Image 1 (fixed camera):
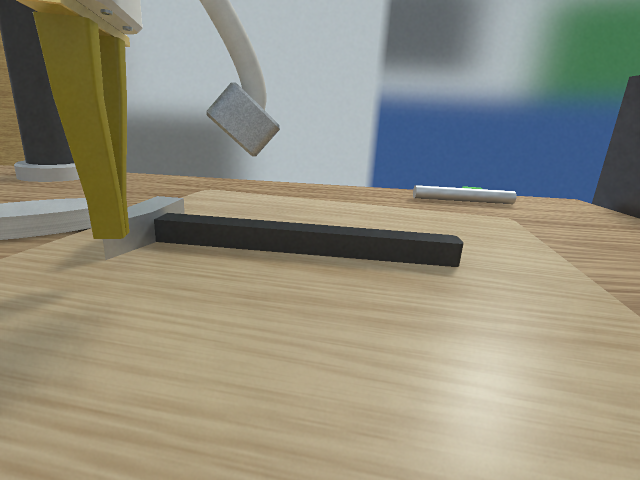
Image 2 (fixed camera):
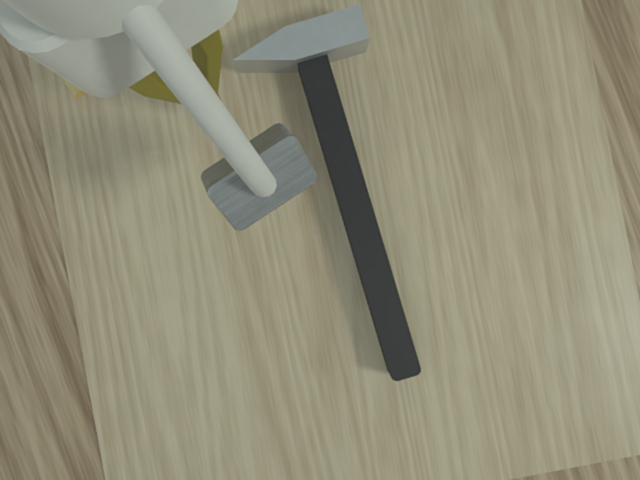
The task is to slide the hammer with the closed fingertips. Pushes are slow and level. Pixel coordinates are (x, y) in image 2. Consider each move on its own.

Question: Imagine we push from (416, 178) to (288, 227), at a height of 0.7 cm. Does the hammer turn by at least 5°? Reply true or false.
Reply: true

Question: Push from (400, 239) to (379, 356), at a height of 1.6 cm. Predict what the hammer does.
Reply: It slides, and turns clockwise by about 10° (seen from above).

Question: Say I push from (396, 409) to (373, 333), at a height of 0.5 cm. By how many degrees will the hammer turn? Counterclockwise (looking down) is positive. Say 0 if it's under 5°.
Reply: 0

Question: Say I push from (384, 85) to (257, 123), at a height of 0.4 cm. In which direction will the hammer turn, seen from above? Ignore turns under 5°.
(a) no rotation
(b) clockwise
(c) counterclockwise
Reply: b

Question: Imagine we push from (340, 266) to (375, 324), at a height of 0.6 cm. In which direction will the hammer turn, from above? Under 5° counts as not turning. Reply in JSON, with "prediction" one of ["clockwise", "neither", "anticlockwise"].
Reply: {"prediction": "neither"}
